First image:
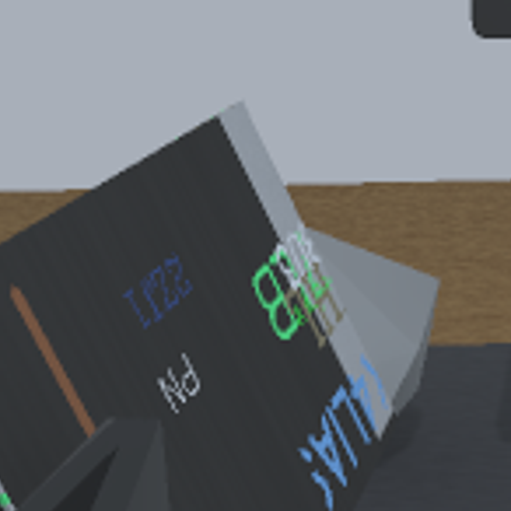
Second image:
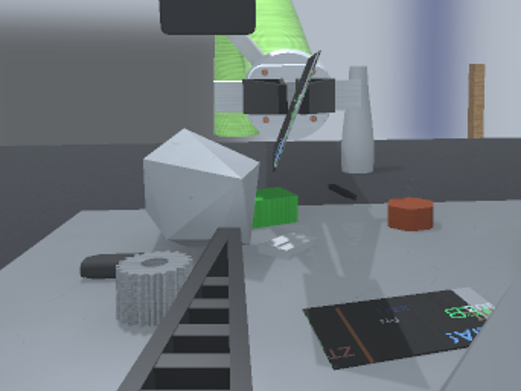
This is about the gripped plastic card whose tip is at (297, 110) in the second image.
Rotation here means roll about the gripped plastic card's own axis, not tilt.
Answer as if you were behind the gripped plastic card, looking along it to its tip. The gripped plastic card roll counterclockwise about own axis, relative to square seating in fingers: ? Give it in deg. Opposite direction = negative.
22.1

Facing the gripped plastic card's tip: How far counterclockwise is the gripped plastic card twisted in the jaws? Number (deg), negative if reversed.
-22.1

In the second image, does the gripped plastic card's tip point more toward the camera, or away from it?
Toward

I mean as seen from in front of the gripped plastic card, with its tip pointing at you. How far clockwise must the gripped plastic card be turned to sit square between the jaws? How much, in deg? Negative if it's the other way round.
-22.1

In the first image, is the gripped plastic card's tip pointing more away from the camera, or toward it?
Away

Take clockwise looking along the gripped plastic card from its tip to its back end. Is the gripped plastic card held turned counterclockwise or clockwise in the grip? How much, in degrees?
22.1° clockwise
